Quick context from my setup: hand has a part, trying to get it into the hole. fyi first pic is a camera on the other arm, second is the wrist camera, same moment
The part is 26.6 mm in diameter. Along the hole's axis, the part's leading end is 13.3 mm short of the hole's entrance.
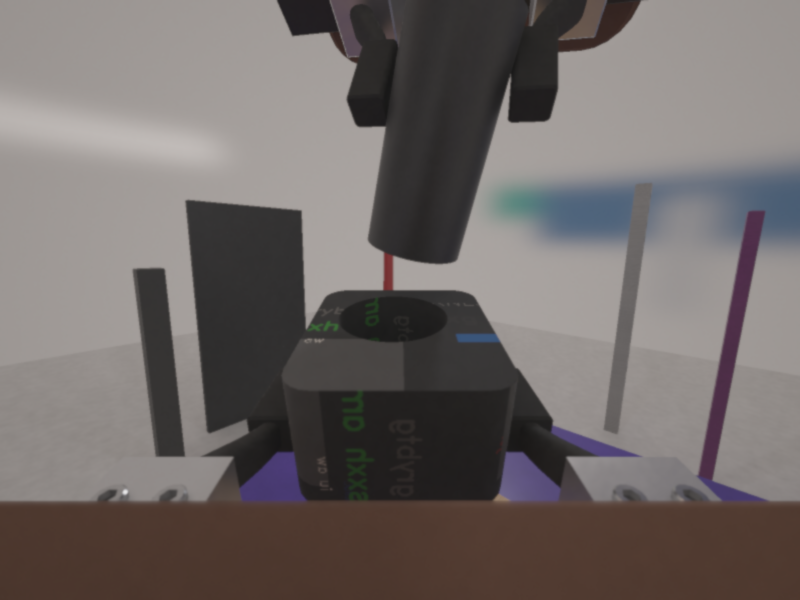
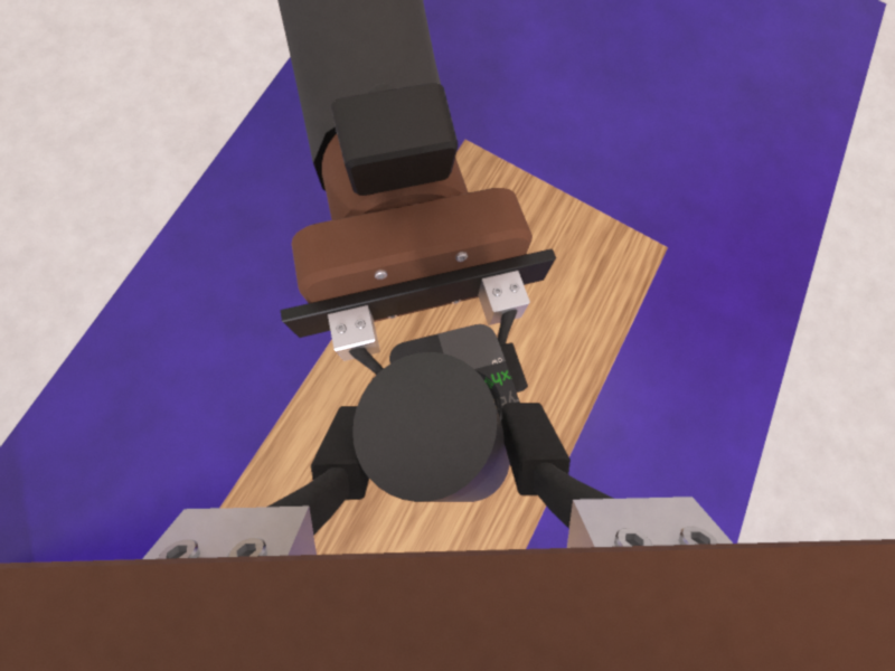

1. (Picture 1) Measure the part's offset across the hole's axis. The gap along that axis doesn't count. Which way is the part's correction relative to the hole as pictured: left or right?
Left

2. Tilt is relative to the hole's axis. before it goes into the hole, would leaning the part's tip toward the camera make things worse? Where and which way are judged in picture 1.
no

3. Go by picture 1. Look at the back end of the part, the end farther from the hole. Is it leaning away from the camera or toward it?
Toward it

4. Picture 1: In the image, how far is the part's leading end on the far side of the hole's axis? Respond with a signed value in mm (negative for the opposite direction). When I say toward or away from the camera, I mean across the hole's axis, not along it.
19

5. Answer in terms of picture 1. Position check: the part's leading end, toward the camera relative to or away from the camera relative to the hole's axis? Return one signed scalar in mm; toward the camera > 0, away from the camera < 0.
-19

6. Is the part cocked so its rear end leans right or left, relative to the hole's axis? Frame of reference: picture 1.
right

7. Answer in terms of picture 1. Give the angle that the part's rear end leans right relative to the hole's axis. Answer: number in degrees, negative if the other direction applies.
11
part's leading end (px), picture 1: (413, 246)
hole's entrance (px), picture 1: (393, 316)
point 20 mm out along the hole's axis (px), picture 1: (392, 236)
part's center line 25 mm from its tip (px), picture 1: (433, 154)
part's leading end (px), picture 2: (467, 455)
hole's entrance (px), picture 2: (464, 403)
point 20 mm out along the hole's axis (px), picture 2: (468, 388)
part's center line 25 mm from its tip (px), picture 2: (453, 444)
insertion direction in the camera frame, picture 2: [-0.01, 0.40, 0.91]
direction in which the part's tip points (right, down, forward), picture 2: [0.19, 0.40, 0.89]
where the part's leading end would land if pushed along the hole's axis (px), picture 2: (465, 460)
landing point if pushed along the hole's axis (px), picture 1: (412, 290)

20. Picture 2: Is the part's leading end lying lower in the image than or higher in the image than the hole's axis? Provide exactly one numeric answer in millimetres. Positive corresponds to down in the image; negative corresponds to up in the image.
20

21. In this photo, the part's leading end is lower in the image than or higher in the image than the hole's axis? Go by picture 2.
lower
